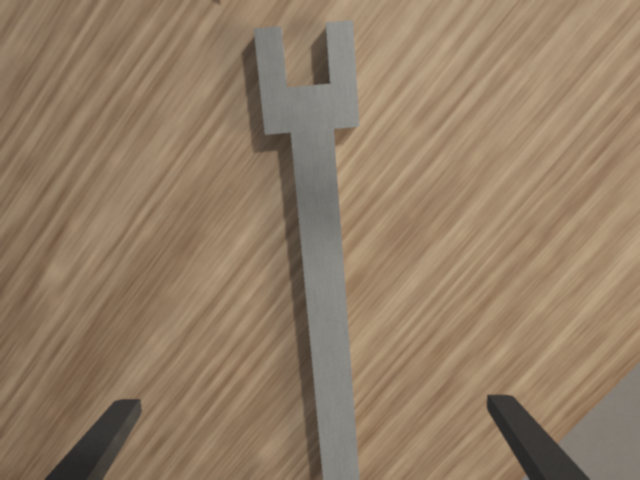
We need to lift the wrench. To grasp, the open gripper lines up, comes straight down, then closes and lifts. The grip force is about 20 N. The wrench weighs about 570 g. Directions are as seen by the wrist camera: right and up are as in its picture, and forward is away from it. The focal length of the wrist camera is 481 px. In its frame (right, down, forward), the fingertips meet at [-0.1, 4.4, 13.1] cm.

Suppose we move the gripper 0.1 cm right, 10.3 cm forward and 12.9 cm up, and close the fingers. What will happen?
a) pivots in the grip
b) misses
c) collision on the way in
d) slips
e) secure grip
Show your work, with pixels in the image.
Open fingertips: [223, 65] and [416, 64]
Their height above the table: 0.4 cm
Way in: clear.
The fingers overlap it by 0.9 cm from their tips.
Width at the pads: 4.6 cm
Once gripped, the pads press on it head-on.
Weight: about 570 g
Center of mass: [322, 257], 9.7 cm horizontally from the middle of where it's gripped
That's more twist than the pads can resist.
Answer: a
